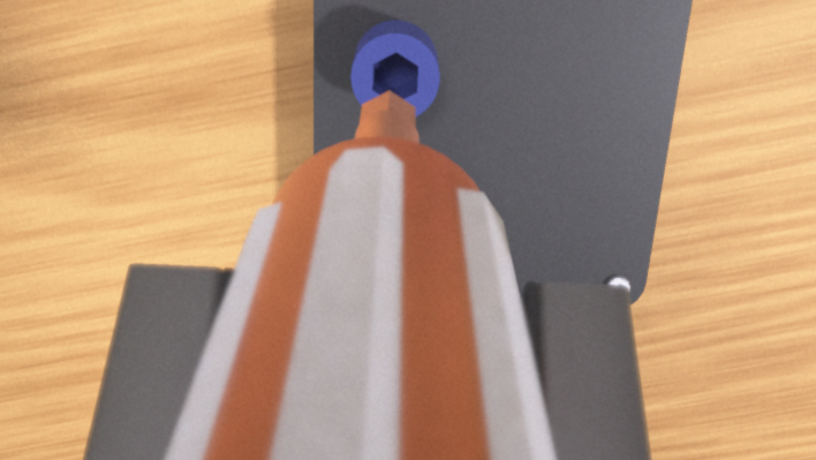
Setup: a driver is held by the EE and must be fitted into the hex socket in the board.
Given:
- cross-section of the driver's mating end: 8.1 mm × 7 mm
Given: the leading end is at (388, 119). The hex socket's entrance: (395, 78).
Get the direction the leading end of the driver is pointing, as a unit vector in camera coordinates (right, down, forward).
[-0.01, -0.45, 0.89]
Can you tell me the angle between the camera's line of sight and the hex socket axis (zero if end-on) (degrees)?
14°
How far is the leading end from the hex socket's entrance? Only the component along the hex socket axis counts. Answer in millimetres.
Can't tell exactly when looking along the axis: about 27 to 46 mm. A side view would settle it.
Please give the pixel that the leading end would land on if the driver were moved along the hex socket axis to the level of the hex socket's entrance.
(391, 62)
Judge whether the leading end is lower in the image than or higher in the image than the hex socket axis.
Higher
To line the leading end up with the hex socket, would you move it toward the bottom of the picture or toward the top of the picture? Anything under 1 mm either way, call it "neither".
Down
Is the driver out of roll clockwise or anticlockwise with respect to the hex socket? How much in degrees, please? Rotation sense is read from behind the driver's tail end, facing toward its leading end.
0°
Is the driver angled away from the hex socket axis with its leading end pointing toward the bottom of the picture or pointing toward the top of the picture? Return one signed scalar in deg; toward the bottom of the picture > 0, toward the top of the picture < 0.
0
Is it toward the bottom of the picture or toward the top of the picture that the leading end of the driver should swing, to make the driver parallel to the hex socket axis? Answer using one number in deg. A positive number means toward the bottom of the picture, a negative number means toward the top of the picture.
0
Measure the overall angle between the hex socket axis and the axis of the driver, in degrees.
0°
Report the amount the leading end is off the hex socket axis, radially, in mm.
3 mm
